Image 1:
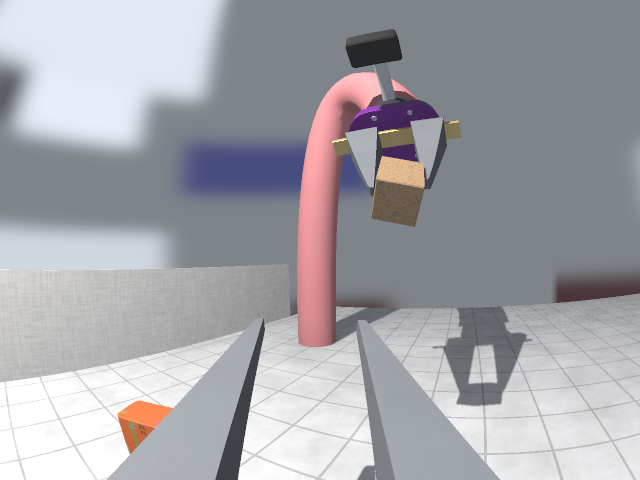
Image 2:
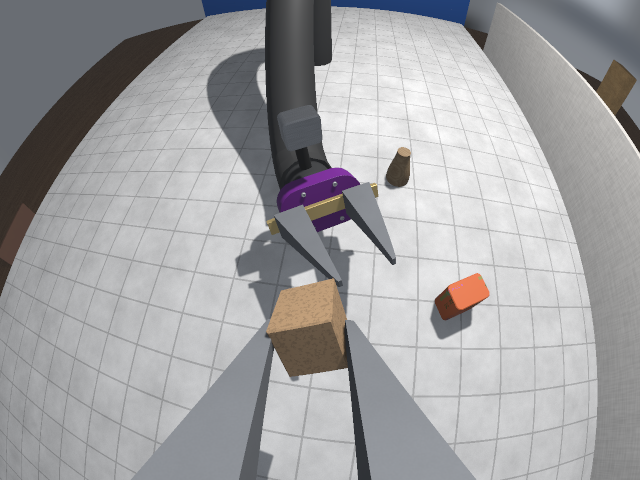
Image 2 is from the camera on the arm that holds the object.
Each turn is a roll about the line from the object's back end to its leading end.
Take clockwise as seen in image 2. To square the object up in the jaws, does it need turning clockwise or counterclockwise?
Clockwise
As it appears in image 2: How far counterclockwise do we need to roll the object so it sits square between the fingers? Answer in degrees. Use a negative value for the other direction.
-18
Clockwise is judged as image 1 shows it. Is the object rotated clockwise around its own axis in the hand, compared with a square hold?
Yes
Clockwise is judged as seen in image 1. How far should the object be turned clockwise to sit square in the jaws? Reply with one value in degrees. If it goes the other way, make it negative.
-18
